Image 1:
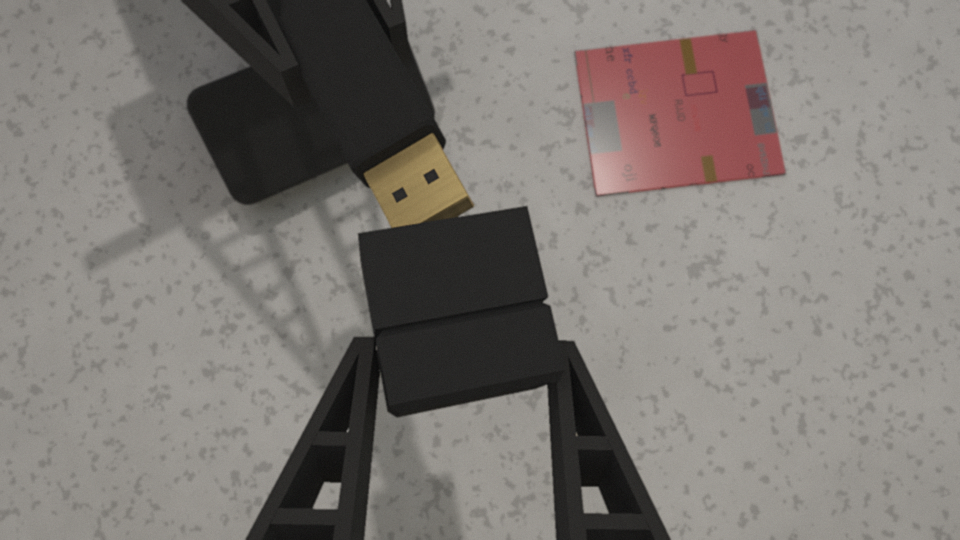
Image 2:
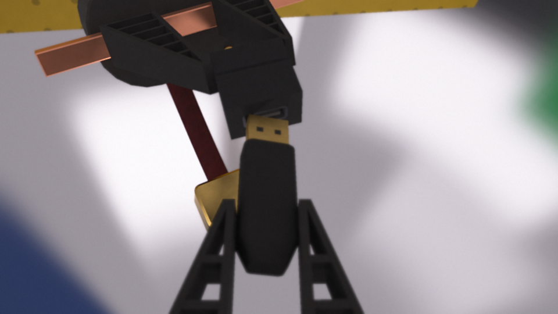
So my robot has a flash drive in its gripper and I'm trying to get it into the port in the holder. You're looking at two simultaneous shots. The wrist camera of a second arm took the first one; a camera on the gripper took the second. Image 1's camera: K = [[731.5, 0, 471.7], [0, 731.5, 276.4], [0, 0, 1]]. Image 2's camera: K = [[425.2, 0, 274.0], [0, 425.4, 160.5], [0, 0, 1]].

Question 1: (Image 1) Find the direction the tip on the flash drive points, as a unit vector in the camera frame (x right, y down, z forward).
[0.45, 0.83, -0.33]
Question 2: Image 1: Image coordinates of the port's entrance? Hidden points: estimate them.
(439, 235)
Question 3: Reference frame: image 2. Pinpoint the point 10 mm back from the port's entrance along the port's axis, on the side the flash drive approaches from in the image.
(274, 143)
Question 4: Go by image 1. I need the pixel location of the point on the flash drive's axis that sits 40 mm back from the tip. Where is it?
(328, 24)
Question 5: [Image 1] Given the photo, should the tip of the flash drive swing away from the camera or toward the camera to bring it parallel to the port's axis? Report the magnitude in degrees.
Away, 9°
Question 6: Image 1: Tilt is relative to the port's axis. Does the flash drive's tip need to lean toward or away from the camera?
It needs to lean away from the camera.
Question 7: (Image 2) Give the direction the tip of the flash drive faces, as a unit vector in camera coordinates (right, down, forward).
[-0.01, -0.77, 0.64]
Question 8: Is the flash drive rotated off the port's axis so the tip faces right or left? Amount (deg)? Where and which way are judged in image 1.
Right, 16°
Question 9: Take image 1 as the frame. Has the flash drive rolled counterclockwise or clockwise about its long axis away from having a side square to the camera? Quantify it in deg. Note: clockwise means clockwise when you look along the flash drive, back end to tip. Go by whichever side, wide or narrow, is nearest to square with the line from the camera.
Clockwise, 4°
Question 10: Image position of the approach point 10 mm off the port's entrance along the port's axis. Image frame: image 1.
(426, 171)
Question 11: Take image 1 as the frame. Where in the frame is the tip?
(436, 222)
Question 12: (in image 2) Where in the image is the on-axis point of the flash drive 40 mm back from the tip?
(266, 240)
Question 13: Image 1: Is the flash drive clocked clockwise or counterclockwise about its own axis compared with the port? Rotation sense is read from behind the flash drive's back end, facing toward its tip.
Clockwise
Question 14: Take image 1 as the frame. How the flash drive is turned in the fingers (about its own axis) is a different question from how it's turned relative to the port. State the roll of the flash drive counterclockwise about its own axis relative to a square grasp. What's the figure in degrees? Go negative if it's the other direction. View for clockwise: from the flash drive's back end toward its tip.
-13
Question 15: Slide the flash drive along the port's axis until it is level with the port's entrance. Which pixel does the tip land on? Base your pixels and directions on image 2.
(265, 116)
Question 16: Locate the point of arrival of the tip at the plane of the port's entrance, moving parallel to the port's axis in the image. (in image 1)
(439, 235)
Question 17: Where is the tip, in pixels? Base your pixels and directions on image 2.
(267, 122)
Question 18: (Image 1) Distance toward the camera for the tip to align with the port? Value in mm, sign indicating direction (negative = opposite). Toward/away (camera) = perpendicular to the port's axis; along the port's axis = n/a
0
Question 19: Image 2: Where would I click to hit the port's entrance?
(265, 116)
